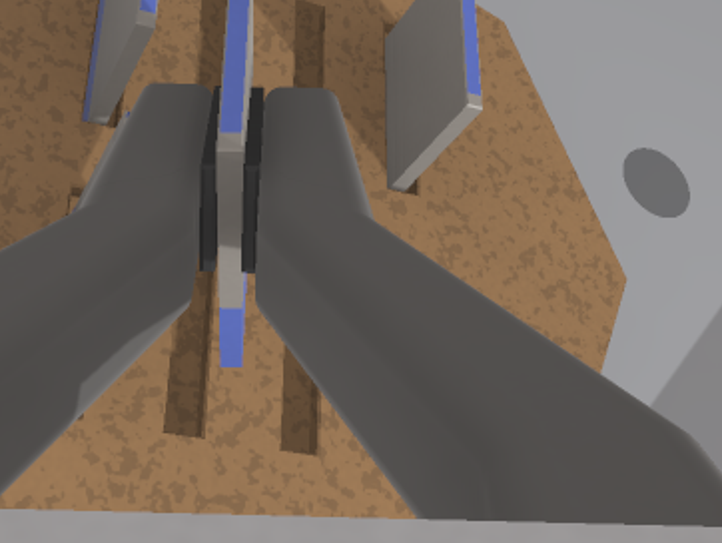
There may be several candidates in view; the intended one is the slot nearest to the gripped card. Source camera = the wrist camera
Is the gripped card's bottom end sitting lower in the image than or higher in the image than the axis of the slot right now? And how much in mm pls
higher, 0.4 mm

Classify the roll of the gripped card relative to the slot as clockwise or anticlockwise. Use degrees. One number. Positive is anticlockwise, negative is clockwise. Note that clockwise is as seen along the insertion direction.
-1

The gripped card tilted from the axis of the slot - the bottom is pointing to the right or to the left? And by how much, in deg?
right, 19°

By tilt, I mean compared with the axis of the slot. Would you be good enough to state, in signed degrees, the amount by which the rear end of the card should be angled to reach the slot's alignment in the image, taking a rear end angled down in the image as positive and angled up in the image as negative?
+10°

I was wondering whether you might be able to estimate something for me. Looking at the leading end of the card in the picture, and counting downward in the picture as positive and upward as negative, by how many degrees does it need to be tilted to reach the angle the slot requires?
-10°

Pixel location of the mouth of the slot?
[192, 316]

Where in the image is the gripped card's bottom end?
[236, 264]

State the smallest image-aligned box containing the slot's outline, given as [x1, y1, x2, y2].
[164, 208, 218, 435]

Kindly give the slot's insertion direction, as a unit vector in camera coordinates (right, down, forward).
[-0.37, 0.52, 0.77]

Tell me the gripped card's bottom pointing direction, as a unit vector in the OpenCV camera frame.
[-0.04, 0.69, 0.72]

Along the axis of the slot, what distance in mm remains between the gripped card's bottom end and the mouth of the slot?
13.4 mm

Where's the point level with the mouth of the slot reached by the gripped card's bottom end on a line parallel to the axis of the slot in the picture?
[197, 313]

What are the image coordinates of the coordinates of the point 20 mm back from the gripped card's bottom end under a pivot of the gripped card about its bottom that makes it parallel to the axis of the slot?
[309, 175]
